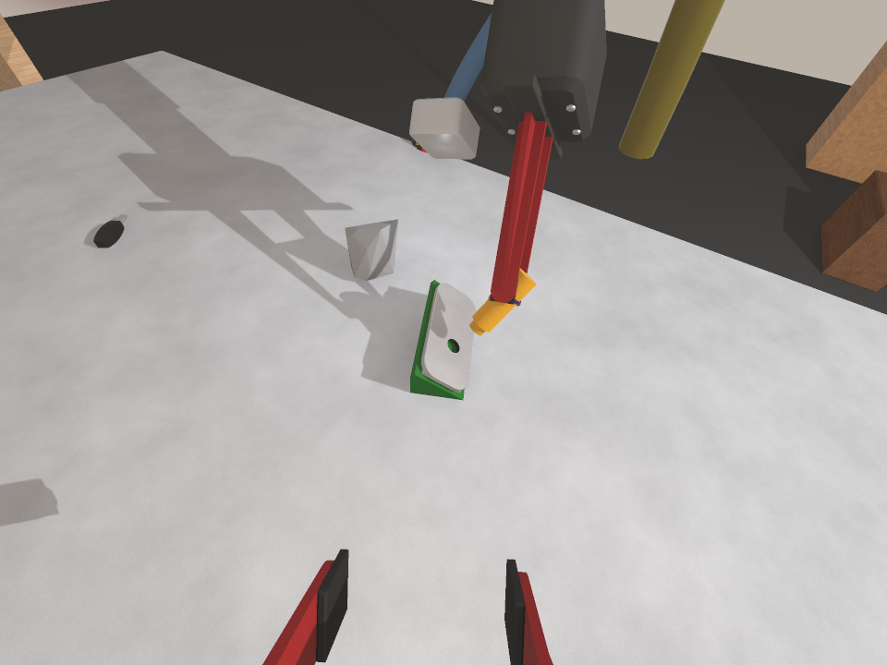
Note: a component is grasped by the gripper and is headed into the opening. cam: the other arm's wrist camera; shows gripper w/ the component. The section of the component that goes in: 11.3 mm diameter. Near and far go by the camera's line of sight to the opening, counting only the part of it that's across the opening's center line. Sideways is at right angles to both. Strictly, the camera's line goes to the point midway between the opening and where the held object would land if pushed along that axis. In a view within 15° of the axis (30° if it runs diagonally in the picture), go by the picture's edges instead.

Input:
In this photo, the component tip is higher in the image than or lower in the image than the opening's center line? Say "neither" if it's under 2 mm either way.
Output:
neither

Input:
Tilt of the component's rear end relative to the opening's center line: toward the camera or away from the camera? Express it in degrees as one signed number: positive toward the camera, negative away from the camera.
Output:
-20

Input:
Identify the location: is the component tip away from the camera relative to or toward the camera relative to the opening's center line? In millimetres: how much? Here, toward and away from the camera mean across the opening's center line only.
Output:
Toward, 1.4 mm
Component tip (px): (475, 330)
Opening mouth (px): (453, 345)
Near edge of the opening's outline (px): (449, 348)
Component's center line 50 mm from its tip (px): (526, 276)
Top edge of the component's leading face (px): (469, 324)
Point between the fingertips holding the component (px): (505, 302)
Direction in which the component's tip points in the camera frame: [-0.64, 0.69, 0.33]
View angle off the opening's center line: 49°
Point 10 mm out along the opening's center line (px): (462, 340)
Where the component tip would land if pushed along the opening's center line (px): (451, 345)
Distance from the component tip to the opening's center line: 1.6 mm
